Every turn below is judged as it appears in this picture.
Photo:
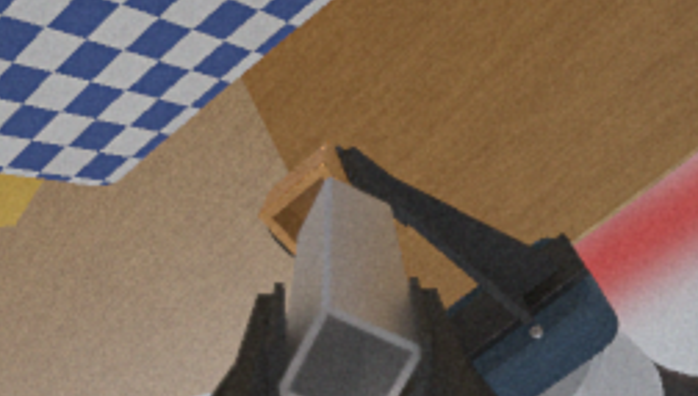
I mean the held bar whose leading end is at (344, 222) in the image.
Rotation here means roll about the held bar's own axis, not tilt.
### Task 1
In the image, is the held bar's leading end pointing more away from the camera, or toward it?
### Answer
Away
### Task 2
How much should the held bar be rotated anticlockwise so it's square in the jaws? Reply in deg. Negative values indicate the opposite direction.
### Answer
+28
